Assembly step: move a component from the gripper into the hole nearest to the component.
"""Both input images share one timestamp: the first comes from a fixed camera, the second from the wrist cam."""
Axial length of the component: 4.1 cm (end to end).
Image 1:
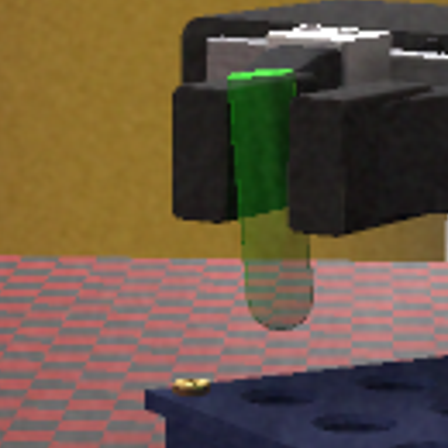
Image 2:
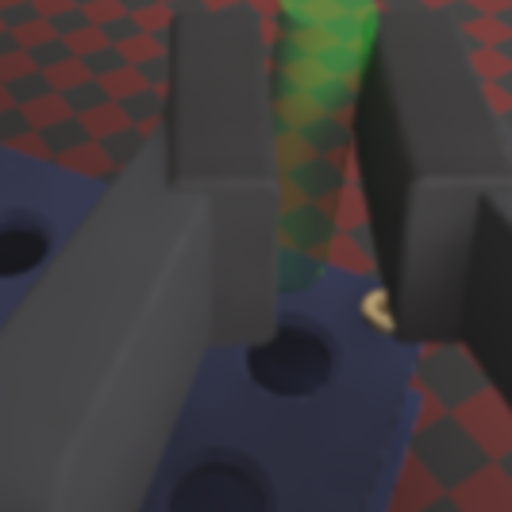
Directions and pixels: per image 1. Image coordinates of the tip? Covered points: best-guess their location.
(282, 329)

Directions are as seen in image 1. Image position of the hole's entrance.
(281, 396)

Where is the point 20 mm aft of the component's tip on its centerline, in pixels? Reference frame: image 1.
(272, 206)

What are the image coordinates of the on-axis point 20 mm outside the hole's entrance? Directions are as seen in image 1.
(283, 274)

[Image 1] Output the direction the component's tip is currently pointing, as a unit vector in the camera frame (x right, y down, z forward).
[0.08, 1.00, 0.05]

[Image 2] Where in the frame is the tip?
(280, 278)

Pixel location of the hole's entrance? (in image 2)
(288, 354)

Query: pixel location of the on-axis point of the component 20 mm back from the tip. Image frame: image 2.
(301, 155)

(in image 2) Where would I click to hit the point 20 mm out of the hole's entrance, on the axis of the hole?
(294, 240)

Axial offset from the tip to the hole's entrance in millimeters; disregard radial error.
11.5 mm

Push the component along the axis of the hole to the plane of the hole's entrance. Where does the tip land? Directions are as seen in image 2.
(277, 341)

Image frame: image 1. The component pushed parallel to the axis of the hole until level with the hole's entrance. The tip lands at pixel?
(282, 399)

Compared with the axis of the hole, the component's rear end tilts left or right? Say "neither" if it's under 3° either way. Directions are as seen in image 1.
left

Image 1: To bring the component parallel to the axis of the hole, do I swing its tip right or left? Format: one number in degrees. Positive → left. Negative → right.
6

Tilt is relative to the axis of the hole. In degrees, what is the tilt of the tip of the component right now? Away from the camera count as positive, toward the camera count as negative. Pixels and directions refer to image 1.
-2°

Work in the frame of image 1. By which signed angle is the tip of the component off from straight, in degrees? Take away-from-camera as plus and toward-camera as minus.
-2°

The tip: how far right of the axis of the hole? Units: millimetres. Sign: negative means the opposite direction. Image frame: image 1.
0.1

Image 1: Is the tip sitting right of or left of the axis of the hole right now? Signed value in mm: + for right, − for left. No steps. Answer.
0.1

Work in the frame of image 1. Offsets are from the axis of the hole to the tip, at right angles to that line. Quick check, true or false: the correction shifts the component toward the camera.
False

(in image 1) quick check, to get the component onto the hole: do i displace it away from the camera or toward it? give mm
away from the camera, 2.4 mm
